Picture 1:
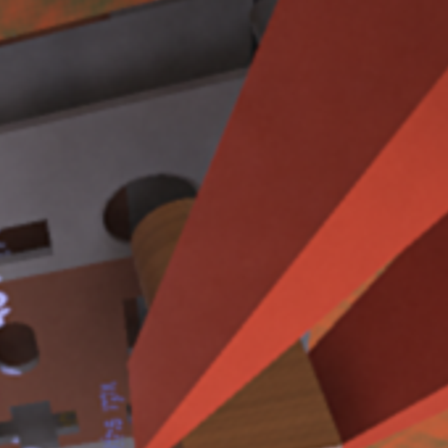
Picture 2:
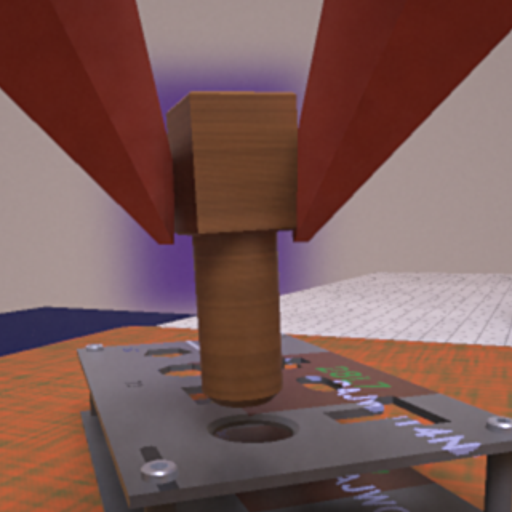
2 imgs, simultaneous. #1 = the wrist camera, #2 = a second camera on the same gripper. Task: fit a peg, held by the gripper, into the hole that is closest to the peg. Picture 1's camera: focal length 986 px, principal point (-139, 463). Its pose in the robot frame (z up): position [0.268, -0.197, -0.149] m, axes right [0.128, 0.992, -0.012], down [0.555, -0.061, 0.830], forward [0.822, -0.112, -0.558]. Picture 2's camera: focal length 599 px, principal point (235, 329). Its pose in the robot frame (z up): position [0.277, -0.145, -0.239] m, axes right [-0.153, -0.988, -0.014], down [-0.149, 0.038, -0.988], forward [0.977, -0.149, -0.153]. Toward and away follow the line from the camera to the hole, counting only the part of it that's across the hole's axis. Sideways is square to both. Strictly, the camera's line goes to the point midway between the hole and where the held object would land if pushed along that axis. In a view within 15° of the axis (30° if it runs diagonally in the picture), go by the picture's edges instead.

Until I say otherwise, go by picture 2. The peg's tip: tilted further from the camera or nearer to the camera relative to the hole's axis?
further
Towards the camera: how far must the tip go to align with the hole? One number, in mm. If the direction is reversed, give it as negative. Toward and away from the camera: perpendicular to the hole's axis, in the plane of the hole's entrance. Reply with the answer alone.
-3.7
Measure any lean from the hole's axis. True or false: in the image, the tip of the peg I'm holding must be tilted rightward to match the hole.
False
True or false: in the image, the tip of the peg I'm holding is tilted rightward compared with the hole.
True
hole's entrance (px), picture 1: (151, 216)
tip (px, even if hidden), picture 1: (176, 228)
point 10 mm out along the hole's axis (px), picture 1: (161, 259)
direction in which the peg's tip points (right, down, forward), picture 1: [-0.03, -0.81, 0.59]
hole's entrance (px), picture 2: (253, 427)
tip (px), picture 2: (243, 398)
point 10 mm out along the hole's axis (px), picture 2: (252, 376)
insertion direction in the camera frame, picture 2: [0.01, 0.99, 0.15]
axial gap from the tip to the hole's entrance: 6.8 mm
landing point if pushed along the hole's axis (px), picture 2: (243, 433)
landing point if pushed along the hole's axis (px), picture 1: (169, 199)
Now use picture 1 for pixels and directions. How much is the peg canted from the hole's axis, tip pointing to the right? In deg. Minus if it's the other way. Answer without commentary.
-3
